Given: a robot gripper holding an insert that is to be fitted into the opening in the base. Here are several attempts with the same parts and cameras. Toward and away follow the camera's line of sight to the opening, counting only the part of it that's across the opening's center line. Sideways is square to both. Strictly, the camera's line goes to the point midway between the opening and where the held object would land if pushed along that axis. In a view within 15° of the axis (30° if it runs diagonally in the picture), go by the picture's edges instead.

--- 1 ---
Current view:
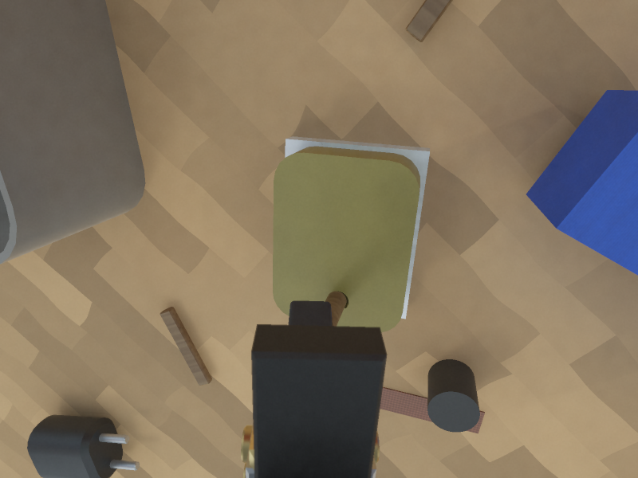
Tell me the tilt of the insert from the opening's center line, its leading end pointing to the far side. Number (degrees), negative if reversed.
3
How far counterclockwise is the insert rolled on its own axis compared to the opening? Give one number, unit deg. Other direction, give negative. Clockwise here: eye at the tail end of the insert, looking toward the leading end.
0
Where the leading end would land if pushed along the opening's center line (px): [338, 297]
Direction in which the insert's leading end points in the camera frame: [0.23, -0.30, 0.93]

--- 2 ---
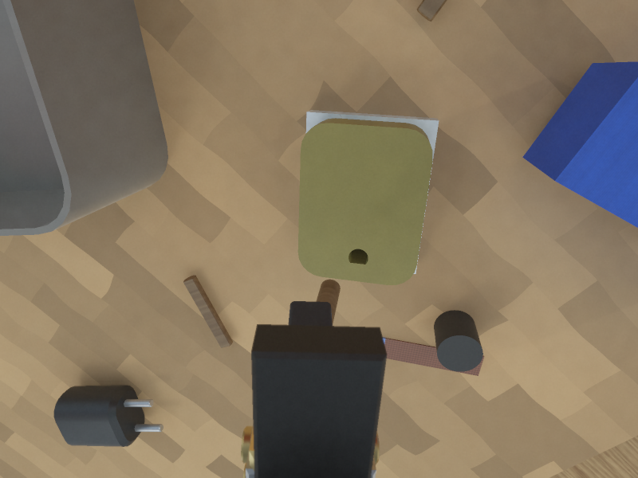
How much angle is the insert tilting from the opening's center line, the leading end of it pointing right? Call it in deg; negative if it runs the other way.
-2
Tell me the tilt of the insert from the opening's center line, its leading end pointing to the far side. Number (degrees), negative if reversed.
-3
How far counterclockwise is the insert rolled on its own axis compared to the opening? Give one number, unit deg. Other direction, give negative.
0
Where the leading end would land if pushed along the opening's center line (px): [340, 258]
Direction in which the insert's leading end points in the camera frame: [0.15, -0.43, 0.89]

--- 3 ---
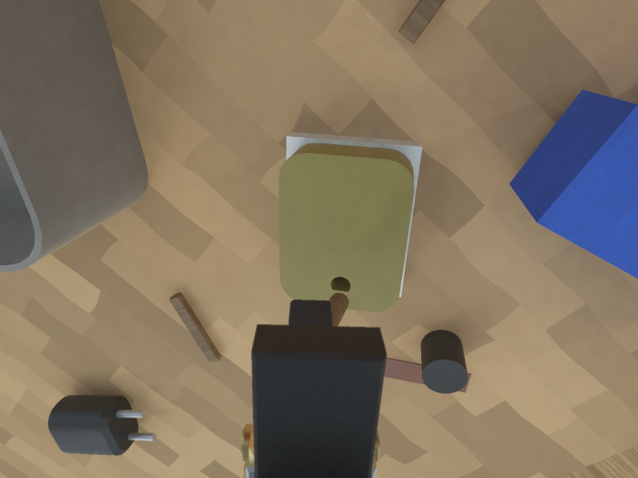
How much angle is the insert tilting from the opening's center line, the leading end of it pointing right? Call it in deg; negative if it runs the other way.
7
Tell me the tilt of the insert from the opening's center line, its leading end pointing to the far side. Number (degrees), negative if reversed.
8
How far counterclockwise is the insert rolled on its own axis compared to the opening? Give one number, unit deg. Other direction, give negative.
25
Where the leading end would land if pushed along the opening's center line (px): [346, 277]
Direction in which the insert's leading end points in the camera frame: [0.27, -0.28, 0.92]

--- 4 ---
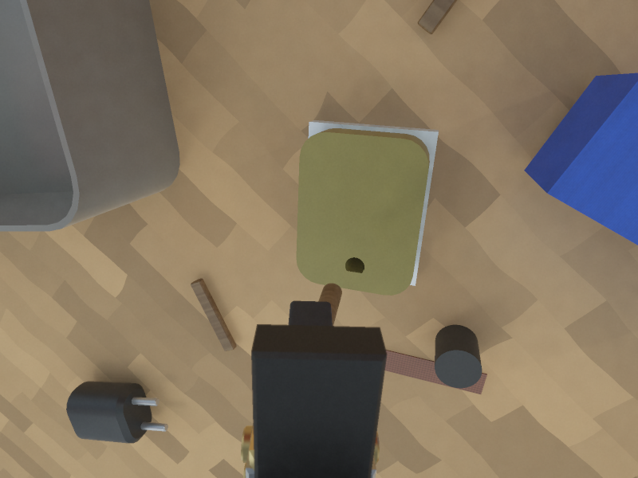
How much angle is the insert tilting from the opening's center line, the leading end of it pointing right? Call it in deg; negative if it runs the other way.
-5
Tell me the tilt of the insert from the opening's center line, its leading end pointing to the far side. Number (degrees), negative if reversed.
0
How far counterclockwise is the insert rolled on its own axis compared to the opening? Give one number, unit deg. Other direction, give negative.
17
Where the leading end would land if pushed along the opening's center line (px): [346, 264]
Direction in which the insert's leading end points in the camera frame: [0.18, -0.38, 0.91]

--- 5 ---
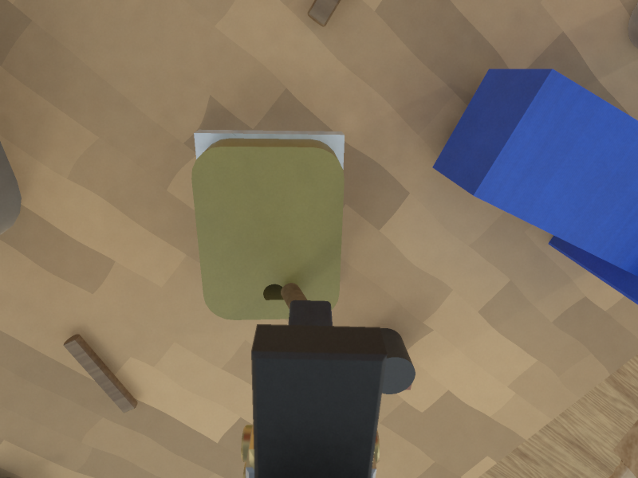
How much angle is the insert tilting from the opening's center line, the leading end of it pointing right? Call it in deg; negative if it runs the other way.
-16
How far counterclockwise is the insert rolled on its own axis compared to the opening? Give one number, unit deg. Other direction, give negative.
-32
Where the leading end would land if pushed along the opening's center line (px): [289, 289]
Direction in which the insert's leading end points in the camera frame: [-0.35, -0.36, 0.86]

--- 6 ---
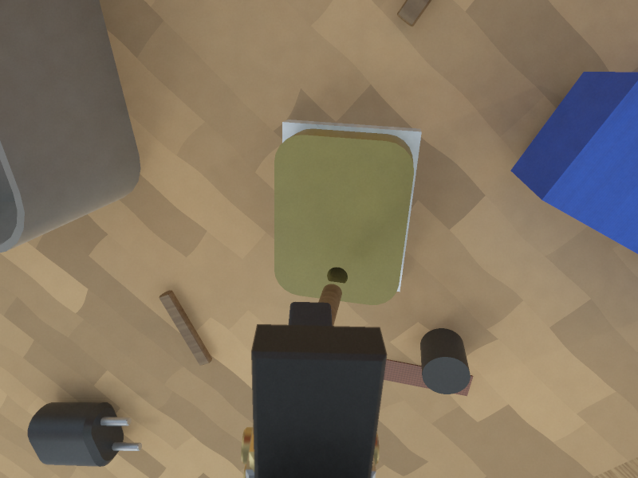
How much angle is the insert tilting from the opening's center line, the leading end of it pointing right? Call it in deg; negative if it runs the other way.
0
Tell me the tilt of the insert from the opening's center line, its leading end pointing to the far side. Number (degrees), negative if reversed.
0
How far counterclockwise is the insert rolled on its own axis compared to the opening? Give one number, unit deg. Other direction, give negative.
0
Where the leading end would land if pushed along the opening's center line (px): [337, 276]
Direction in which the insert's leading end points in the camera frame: [0.18, -0.38, 0.91]

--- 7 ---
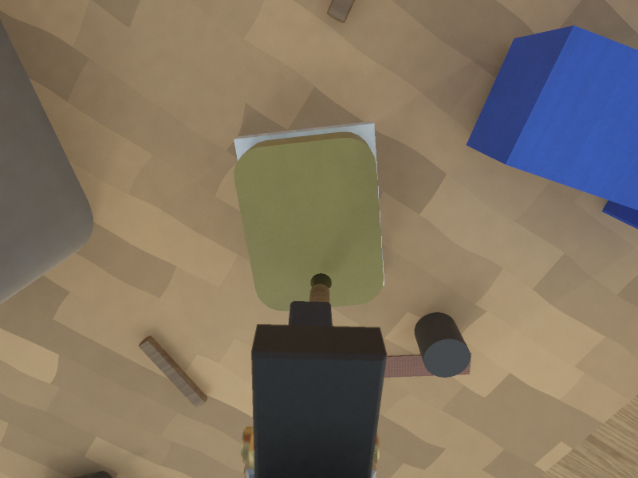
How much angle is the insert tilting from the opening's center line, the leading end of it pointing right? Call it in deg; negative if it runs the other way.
0
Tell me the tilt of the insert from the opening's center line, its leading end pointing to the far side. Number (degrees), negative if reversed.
0
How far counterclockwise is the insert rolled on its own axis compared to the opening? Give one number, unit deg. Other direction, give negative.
0
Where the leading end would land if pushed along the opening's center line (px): [320, 283]
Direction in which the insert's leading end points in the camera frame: [0.02, -0.37, 0.93]
